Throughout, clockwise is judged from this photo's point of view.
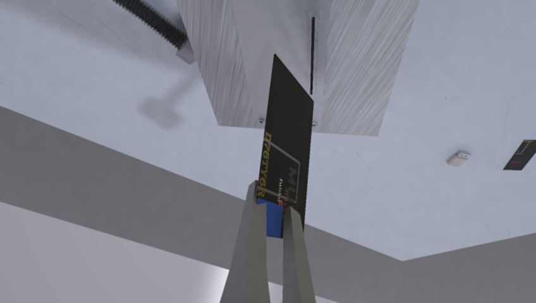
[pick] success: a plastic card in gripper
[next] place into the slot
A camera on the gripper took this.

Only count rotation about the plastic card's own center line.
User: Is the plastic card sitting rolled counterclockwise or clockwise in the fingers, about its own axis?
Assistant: clockwise
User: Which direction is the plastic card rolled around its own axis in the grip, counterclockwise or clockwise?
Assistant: clockwise
